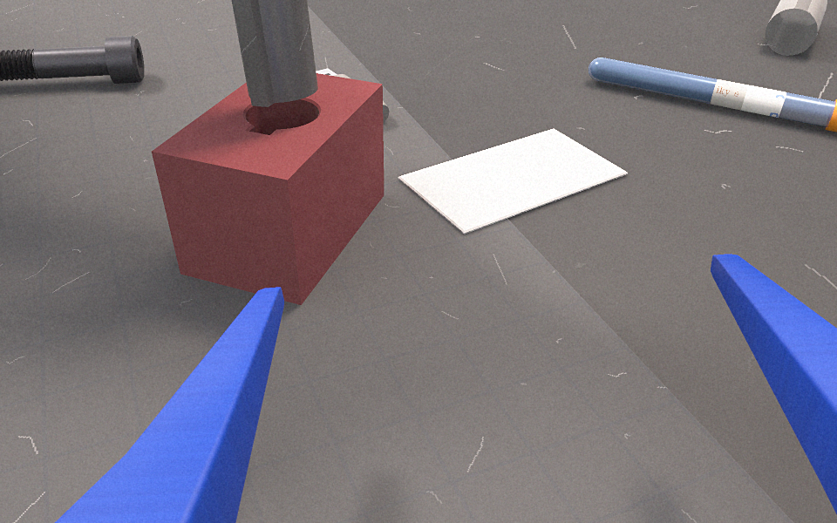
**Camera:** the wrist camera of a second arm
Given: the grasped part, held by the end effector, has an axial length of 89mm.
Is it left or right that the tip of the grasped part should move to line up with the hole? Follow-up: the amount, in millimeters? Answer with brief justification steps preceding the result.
Lower end at [283, 90], hole at [282, 111]
Gap along the axis ≈ 6.1 mm
Pushed straight in, it lands at [285, 112]
Its miss has a component of 3.3 px right
Scale that way ≈ 3.75 px/mm
Offset = 3.3 / 3.75 = 0.9 mm
=> 0.9 mm left

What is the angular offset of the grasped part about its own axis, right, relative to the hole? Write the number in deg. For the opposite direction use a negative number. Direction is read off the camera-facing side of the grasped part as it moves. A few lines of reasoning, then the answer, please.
Across its lower end, its midline runs from [253, 88] to [314, 93]
Matched to the hole, that would run from [253, 88] to [314, 93]
So it's rolled about 0°
=> 0

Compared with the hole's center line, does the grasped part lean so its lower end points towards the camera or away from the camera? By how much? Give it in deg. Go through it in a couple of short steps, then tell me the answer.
If it were straight, the grasped part would be seen about 66° from end-on
It's seen about 72° from end-on
Its top leans 72 - 66 = 6° away from the camera, so its lower end points towards the camera
=> 6 deg towards

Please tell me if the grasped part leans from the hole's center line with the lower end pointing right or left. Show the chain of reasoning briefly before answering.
Lower end at [283, 90]
20 mm back along its center line: [271, 13]
If it were straight, that would be at [275, 15]
The difference has a component of 3.7 px left
At about 4.07 px/mm, that's 3.7 / 4.07 = 0.9 mm
Its top leans asin(0.9 / 20) = 3° that way, so its lower end points right
=> right
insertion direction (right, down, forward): [-0.02, 0.79, 0.61]
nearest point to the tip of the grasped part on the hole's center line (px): [280, 90]
